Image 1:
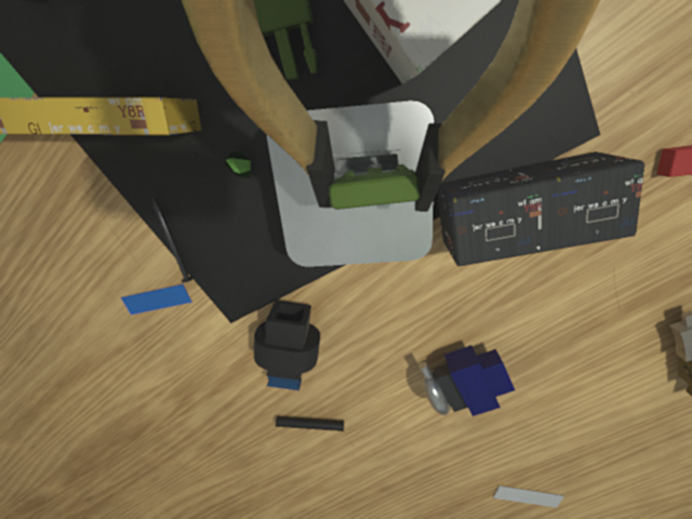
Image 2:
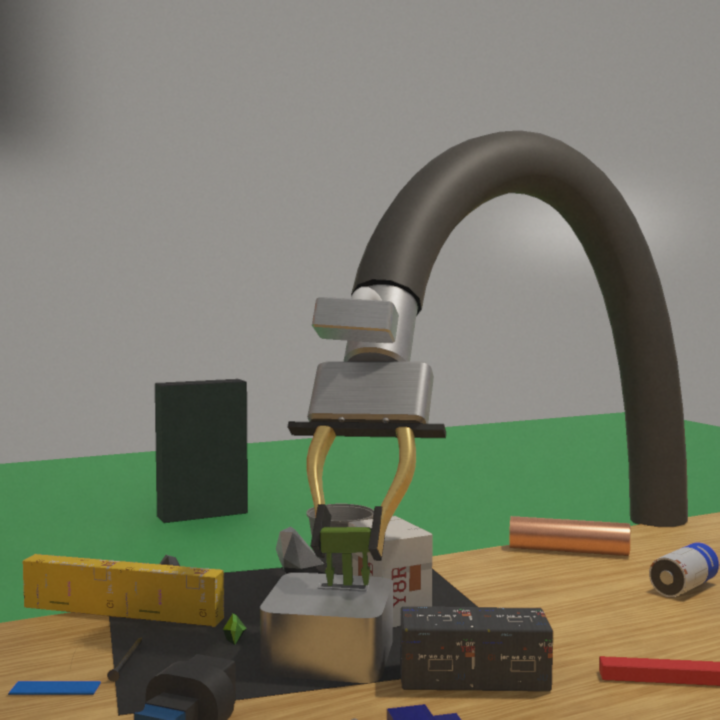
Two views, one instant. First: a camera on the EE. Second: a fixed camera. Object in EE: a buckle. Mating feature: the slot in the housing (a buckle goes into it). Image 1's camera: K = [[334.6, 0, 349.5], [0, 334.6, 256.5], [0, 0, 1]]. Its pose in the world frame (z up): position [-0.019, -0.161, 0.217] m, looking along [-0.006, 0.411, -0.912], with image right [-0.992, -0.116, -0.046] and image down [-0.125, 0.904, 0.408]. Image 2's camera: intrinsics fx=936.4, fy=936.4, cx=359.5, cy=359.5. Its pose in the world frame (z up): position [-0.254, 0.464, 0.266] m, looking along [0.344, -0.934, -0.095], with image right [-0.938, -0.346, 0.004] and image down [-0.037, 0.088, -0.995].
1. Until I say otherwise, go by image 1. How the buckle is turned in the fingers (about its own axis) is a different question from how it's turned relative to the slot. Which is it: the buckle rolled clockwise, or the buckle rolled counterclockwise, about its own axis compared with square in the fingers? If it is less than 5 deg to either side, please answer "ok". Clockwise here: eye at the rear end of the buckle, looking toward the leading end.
Counterclockwise
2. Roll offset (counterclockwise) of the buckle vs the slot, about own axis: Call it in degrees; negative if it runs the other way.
+3
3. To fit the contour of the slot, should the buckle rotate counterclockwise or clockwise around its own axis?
Clockwise
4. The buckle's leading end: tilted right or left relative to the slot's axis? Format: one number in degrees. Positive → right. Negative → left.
+3
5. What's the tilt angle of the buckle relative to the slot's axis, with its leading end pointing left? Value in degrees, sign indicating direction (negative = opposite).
-3
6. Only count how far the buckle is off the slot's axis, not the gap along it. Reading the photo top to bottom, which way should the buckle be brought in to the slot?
Toward the top
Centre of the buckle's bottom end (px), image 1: [375, 174]
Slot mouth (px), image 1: [366, 164]
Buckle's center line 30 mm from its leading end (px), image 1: [374, 188]
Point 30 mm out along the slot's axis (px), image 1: [366, 175]
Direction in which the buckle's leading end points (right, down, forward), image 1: [0.09, -0.41, 0.91]
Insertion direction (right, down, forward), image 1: [0.05, -0.41, 0.91]
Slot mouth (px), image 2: [343, 585]
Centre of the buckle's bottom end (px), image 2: [348, 584]
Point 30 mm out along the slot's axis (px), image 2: [343, 544]
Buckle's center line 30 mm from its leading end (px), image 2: [346, 541]
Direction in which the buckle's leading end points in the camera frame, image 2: [0.04, 1.00, 0.09]
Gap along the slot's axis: 3 mm
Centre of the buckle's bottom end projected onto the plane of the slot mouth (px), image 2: [348, 588]
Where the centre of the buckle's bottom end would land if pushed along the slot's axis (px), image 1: [375, 173]
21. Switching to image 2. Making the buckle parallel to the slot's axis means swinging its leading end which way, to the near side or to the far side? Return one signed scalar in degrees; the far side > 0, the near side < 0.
+1
